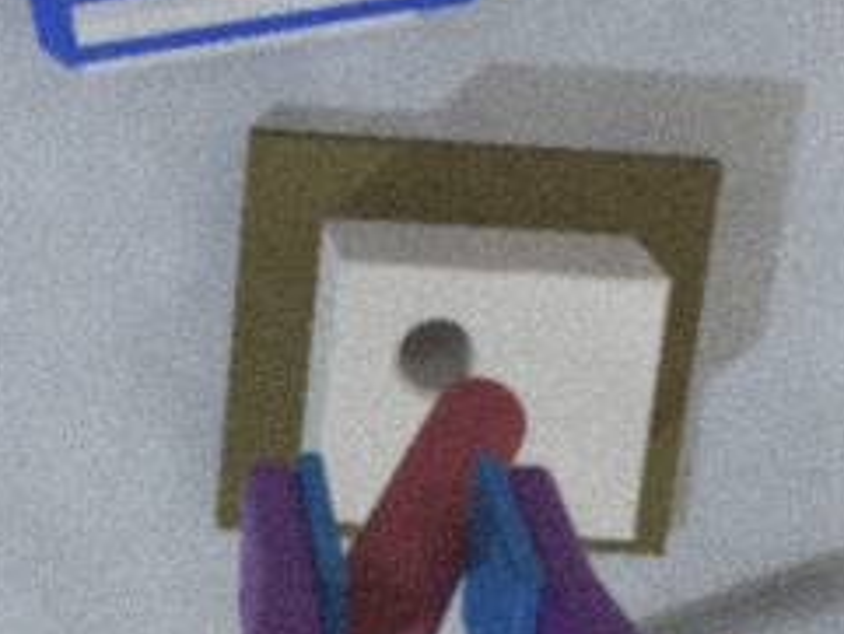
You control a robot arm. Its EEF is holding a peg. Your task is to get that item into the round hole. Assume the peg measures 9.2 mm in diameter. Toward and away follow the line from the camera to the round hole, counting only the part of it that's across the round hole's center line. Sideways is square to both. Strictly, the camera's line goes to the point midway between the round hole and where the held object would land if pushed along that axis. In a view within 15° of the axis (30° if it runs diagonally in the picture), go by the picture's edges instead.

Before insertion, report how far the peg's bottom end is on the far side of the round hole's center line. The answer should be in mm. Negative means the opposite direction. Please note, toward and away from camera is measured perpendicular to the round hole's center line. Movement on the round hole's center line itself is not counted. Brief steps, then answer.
Tip at [480, 418], round hole at [438, 358]
Gap along the axis ≈ 58.2 mm
Pushed straight in, it lands at [399, 251]
Its miss has a component of 113.0 px towards the camera
Scale that way ≈ 7.7 px/mm
Offset = 113.0 / 7.7 = 14.7 mm
Final answer: -14.7

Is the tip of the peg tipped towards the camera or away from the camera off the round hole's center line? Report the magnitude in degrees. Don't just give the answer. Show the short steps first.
Tip at [480, 418]
30 mm back along its center line: [420, 535]
If it were straight, that would be at [542, 546]
The difference has a component of 50.8 px towards the camera
At about 11.05 px/mm, that's 50.8 / 11.05 = 4.6 mm
Its rear end leans asin(4.6 / 30) = 9° that way, so its tip points away from the camera
Final answer: Away, 9°

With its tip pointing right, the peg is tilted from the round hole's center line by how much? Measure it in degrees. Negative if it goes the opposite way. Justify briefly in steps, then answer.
Tip at [480, 418]
30 mm back along its center line: [420, 535]
If it were straight, that would be at [542, 546]
The difference has a component of 105.3 px left
At about 12.1 px/mm, that's 105.3 / 12.1 = 8.7 mm
Its rear end leans asin(8.7 / 30) = 17° that way, so its tip points right
Final answer: 17
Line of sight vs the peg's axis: 21°
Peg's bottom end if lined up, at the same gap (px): [528, 550]
